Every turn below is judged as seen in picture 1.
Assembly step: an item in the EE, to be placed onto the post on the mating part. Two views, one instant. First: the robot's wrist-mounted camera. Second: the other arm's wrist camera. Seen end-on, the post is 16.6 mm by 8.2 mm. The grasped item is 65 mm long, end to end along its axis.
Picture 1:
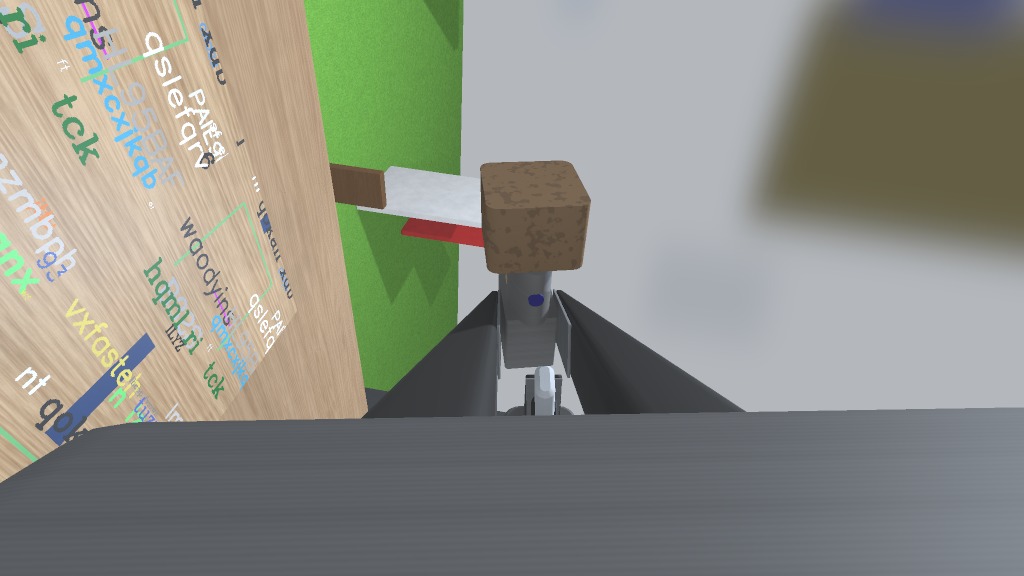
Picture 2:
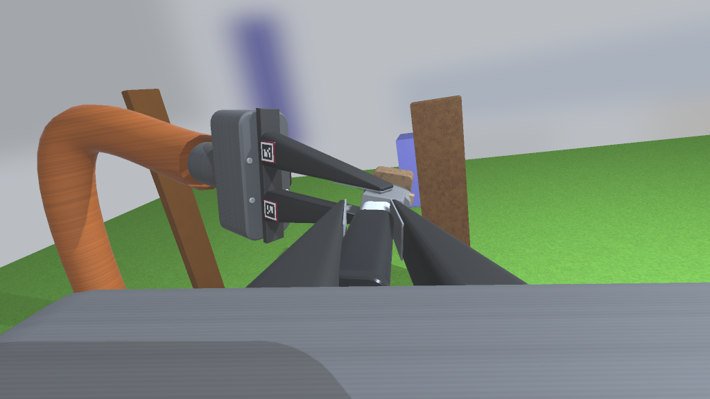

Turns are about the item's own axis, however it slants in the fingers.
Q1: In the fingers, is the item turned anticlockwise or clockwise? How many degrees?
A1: anticlockwise, 5.5°
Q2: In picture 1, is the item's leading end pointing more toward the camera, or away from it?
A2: away
